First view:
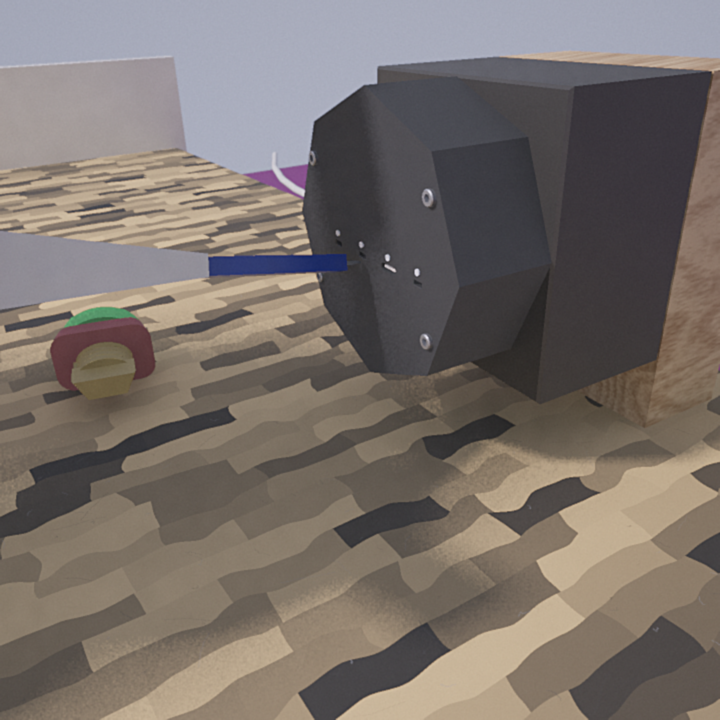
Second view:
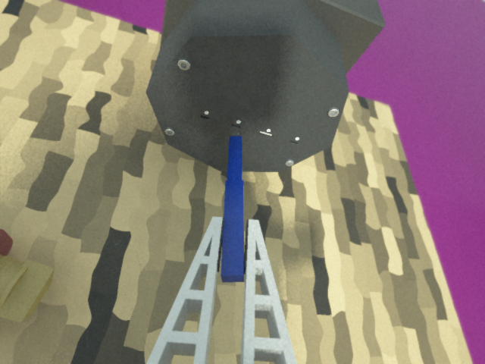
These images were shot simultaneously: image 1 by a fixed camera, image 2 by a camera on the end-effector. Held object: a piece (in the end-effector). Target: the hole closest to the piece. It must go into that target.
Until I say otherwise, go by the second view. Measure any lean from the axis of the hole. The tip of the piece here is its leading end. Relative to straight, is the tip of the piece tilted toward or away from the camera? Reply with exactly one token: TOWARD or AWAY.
AWAY

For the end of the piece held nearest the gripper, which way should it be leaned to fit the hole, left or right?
left

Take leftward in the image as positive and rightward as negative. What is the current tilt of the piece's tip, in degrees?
2°

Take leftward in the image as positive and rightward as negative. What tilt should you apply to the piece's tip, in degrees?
-2°

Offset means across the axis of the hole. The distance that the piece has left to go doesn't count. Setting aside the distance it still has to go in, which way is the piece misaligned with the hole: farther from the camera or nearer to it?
Farther
